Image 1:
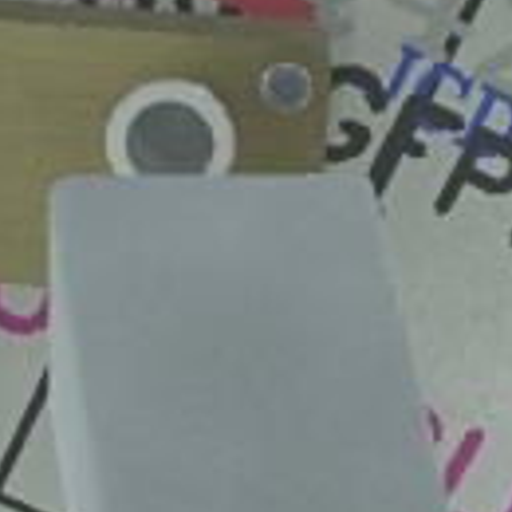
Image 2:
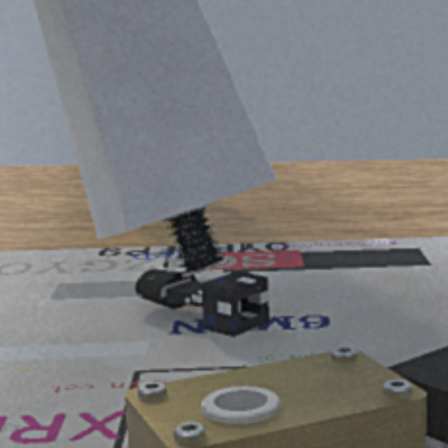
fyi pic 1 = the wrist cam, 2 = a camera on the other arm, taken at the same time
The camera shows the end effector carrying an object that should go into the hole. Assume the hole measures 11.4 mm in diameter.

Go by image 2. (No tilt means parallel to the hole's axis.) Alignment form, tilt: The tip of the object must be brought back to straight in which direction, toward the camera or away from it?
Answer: The tip must be brought back 11° away from the camera.

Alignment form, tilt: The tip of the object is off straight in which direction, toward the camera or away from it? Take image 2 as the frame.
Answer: The tip is off straight by 11° toward the camera.

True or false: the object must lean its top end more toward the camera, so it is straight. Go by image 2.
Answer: True

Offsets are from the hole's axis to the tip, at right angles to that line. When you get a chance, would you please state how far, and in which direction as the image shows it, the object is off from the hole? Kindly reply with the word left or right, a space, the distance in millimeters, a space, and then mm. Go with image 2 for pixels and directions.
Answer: left 6.2 mm

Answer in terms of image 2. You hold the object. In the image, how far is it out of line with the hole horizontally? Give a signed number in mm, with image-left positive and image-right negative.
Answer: +6.2 mm

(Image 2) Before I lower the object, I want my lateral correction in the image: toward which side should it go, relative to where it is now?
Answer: The right.

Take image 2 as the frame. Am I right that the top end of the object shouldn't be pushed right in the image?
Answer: No

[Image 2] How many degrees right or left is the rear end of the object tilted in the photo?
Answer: 17° left.
